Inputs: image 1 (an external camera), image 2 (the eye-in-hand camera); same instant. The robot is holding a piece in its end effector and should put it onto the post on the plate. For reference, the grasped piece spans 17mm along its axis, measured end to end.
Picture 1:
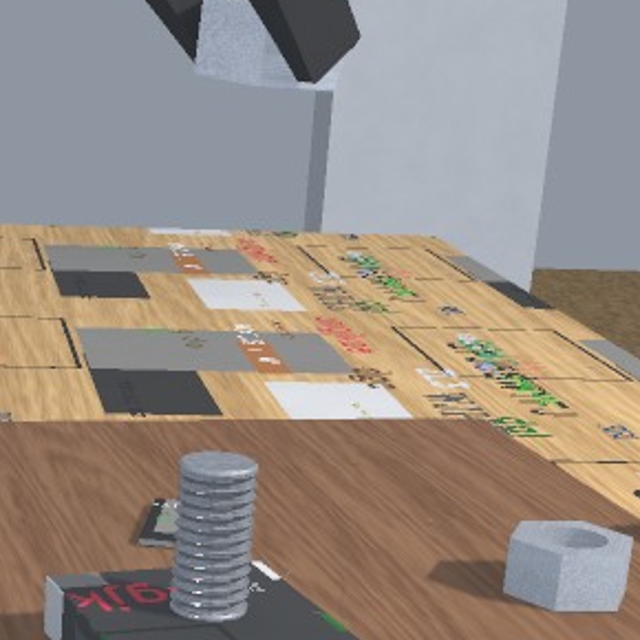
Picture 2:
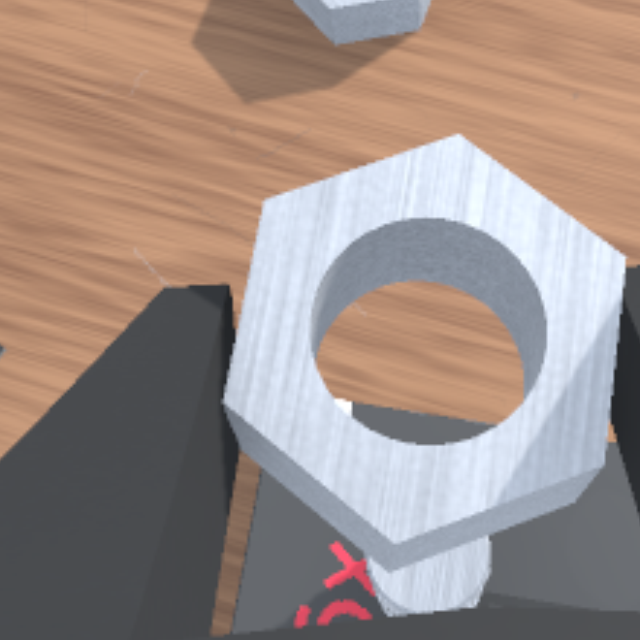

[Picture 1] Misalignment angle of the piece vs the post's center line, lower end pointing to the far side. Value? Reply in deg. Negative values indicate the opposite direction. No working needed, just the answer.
1
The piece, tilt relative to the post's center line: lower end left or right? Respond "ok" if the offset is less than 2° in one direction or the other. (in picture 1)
left
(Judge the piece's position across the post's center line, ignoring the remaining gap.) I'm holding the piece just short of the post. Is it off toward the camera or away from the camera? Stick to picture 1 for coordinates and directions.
It's off away from the camera.
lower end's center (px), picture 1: (267, 80)
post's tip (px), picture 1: (218, 461)
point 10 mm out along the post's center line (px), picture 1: (221, 421)
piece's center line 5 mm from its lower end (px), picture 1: (270, 58)
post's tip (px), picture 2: (427, 552)
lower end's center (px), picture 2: (418, 380)
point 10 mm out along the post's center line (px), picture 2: (427, 544)
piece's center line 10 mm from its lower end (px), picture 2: (424, 351)
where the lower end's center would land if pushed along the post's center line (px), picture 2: (421, 510)
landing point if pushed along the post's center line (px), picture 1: (238, 458)
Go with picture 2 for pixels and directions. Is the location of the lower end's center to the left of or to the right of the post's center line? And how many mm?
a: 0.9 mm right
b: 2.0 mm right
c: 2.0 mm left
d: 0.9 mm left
d
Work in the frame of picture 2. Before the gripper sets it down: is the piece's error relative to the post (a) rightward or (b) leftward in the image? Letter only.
b
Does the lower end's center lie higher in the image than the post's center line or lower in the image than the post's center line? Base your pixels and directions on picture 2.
higher
